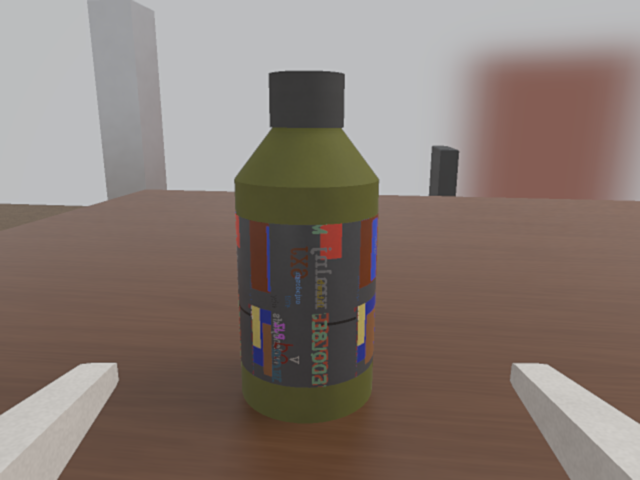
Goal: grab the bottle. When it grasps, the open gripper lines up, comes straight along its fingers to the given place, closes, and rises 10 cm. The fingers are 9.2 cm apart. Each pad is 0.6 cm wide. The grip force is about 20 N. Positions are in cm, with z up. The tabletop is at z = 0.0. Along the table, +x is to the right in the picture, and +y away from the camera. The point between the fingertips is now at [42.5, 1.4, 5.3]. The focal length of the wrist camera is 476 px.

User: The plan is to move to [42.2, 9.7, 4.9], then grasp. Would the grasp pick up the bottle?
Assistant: Yes

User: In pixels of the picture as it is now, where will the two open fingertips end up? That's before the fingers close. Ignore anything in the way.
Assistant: [196, 275] and [423, 275]

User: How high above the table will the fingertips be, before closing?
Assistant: 4.9 cm

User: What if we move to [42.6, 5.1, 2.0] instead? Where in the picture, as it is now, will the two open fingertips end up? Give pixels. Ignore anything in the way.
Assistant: [178, 404] and [459, 404]

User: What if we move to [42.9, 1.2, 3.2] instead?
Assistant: [138, 455] and [520, 455]

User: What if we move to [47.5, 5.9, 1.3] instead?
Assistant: [326, 410] and [592, 410]

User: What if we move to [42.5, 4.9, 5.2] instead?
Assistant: [165, 315] and [466, 315]

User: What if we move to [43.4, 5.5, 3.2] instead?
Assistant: [204, 366] and [482, 366]

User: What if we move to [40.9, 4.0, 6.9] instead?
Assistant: [91, 271] and [422, 271]
